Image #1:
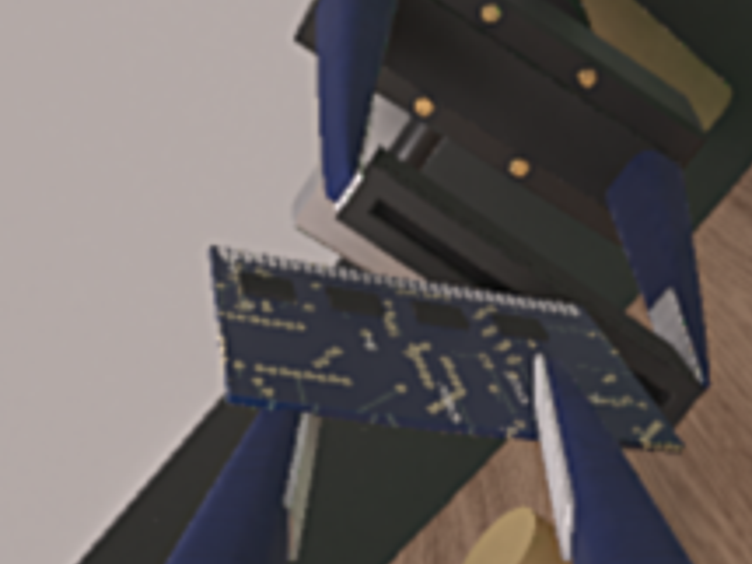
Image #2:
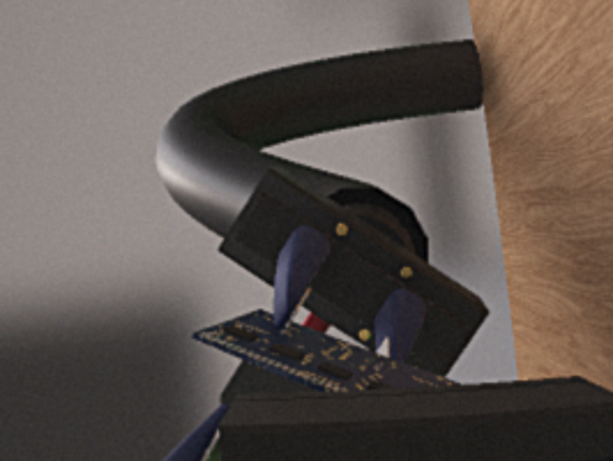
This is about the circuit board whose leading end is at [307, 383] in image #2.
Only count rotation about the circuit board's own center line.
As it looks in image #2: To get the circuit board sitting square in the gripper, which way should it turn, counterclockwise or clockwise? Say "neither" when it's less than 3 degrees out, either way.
clockwise
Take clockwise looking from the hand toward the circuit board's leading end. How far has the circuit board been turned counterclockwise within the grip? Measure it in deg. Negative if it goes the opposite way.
-17
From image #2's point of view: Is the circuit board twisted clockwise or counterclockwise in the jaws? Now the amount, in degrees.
17 degrees counterclockwise
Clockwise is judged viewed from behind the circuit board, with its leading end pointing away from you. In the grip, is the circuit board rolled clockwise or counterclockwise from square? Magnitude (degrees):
17 degrees clockwise
